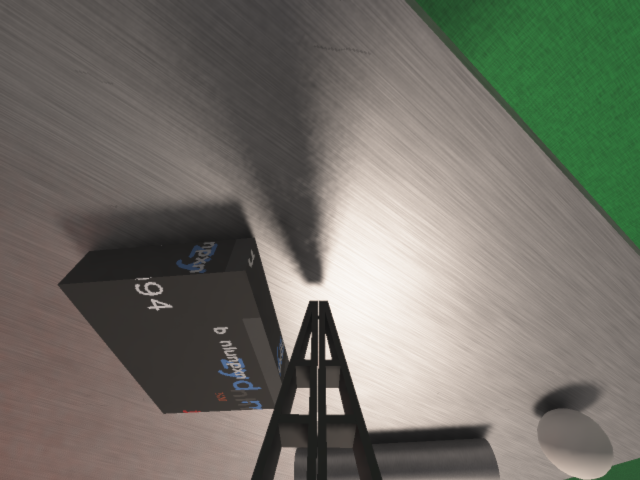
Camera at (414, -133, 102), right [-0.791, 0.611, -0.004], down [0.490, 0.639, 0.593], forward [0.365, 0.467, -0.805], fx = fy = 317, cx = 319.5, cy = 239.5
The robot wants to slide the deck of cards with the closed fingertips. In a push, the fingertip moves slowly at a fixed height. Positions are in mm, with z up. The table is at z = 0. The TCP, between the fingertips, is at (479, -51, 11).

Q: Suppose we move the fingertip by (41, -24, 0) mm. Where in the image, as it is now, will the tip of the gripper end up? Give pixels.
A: (211, 318)

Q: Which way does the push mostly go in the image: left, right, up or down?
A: left

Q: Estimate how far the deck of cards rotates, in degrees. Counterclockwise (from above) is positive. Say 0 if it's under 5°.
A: 14
